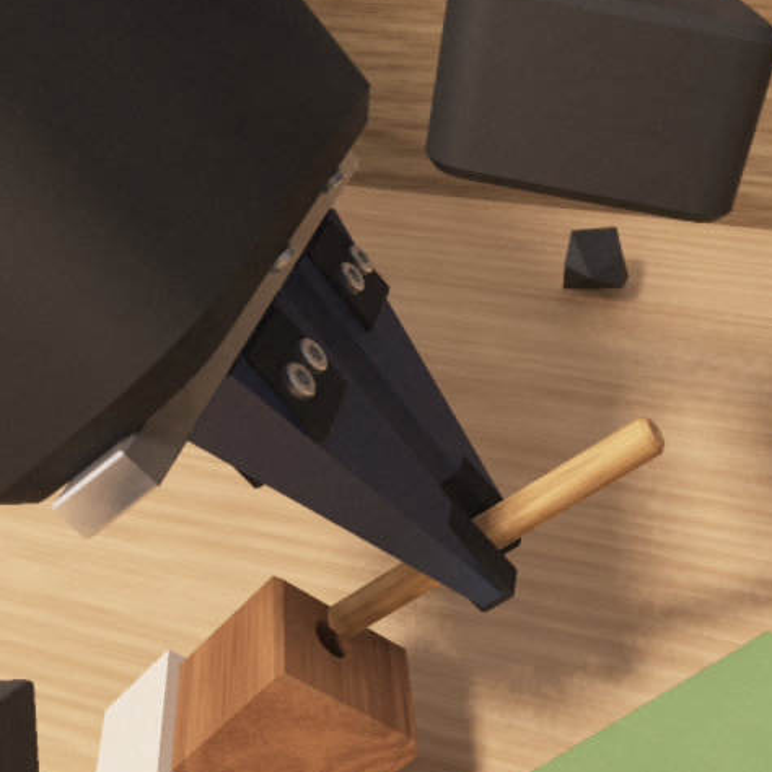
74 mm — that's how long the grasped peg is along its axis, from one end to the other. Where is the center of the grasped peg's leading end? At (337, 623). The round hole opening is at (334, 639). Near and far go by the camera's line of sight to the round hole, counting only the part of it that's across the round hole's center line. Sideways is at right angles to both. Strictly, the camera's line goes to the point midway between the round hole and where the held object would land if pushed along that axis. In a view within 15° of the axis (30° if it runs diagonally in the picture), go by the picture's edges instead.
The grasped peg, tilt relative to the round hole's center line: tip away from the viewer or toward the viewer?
Away
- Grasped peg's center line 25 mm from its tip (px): (434, 565)
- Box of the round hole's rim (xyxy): [318, 622, 349, 655]
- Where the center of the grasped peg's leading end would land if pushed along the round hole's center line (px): (334, 626)
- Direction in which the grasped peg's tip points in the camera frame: [-0.77, 0.46, 0.44]
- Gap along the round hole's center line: 0.08 cm
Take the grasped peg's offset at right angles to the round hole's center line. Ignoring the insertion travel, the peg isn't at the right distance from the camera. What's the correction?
Bring it closer to the camera.
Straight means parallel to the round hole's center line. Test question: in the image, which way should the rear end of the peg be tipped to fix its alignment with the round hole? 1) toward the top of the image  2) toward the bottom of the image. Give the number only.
1
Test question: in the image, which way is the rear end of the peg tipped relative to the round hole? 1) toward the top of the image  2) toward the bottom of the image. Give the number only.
2
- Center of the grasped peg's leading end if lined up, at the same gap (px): (336, 636)
